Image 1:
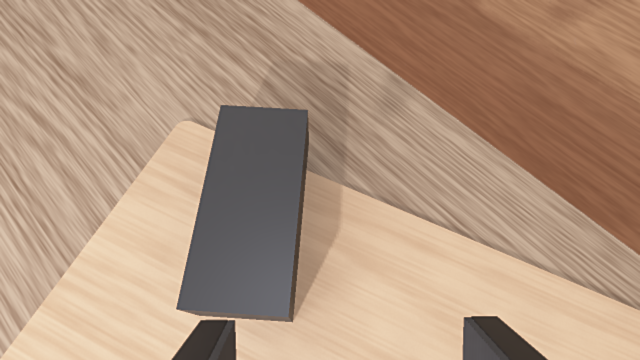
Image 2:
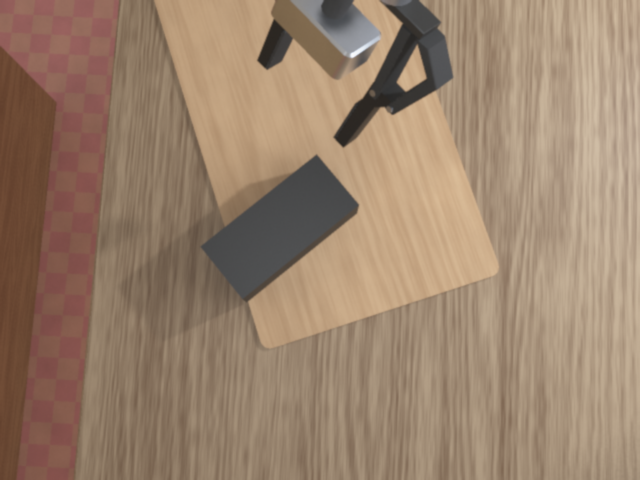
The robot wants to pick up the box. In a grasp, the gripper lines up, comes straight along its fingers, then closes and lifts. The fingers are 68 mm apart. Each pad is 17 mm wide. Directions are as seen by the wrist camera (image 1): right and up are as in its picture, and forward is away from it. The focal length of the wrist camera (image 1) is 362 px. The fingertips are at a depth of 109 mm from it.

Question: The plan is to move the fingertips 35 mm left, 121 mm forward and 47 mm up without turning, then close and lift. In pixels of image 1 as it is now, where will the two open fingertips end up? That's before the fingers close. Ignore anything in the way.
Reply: [224, 184] and [331, 183]

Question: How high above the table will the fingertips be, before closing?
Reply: 4 mm

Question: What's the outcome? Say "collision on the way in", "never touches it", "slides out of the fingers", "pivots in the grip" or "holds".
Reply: collision on the way in
